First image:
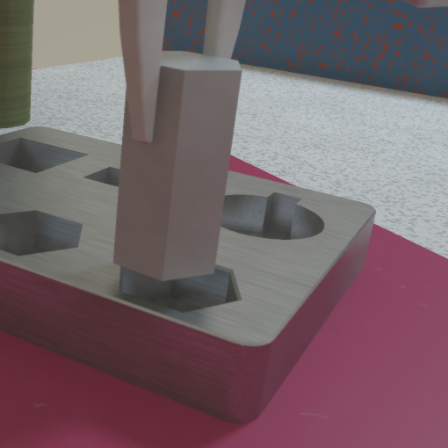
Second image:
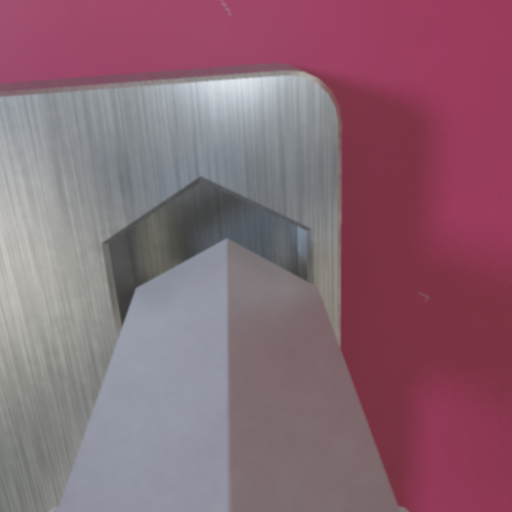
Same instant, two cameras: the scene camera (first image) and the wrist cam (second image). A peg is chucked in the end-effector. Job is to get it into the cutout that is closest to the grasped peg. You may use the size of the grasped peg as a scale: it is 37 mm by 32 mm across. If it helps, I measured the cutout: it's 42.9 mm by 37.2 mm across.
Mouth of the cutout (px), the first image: (178, 279)
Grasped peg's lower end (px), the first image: (164, 256)
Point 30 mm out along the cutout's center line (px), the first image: (189, 194)
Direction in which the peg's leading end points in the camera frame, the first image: [-0.09, 0.92, 0.39]
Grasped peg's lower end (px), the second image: (227, 333)
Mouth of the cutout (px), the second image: (211, 291)
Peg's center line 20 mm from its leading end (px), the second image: (227, 399)
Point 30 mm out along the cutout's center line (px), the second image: (205, 380)
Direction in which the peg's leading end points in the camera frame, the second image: [-0.01, -0.38, 0.92]
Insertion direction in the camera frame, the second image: [0.00, -0.39, 0.92]
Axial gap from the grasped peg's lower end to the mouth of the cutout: 8 mm
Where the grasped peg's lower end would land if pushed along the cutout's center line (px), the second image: (227, 313)
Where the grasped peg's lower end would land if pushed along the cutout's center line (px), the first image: (162, 278)
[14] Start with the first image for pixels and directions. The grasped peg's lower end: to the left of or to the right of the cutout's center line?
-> Left
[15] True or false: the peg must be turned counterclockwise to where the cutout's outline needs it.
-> True
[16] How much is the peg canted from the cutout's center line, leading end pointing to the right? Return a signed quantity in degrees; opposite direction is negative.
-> 0
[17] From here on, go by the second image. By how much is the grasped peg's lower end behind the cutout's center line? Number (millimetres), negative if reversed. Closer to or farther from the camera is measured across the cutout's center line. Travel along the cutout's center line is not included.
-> +5
